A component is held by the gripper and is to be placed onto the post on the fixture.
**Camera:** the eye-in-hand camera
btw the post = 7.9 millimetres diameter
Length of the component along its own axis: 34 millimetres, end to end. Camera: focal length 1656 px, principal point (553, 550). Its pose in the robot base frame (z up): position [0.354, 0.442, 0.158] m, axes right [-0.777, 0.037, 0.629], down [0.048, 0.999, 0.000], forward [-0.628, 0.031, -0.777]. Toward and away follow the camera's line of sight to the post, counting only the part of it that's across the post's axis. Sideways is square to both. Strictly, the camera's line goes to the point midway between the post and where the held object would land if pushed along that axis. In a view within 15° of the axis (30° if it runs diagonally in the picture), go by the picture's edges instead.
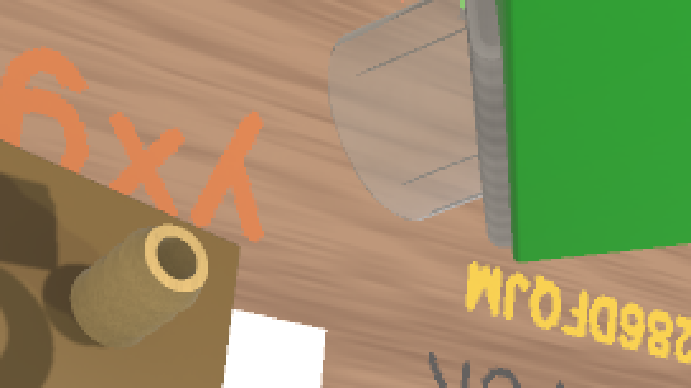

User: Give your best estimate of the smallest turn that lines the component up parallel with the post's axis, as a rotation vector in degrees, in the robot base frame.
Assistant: [1, 18, 5]

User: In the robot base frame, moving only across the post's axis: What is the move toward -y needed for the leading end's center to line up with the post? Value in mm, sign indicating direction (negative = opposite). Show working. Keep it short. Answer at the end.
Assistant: Move toward the bottom of the picture ≈ -1.4 mm, along [-0.57, 0.81, 0.16]
Move further from the camera ≈ 2.9 mm, along [-0.82, -0.54, -0.21]
y: -1.4 × 0.81 + 2.9 × -0.54 = -2.7 mm
=> 2.7

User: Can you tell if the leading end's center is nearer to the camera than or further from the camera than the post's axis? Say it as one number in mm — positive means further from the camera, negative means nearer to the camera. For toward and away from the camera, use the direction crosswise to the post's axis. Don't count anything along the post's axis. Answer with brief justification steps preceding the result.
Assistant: Leading end at (383, 128), post at (176, 258)
Gap along the axis ≈ 31.6 mm
Pushed straight on, it lands at (165, 287)
Its miss has a component of 27.0 px nearer to the camera
Scale that way ≈ 9.2 px/mm
Offset = 27.0 / 9.2 = 2.9 mm
=> -2.9

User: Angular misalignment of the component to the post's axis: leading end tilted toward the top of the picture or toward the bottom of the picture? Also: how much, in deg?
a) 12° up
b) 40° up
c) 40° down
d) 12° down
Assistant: a

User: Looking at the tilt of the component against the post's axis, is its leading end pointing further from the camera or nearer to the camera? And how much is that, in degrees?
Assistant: 15° nearer

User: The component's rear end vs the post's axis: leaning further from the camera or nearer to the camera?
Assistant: Further

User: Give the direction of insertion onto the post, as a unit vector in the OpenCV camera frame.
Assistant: [-0.66, 0.25, 0.71]

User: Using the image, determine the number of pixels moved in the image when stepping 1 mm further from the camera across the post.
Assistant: 9.1

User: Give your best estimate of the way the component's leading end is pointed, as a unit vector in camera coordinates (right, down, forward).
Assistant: [-0.86, 0.22, 0.45]

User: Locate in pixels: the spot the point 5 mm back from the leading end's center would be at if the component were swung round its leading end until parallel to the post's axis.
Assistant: (426, 97)
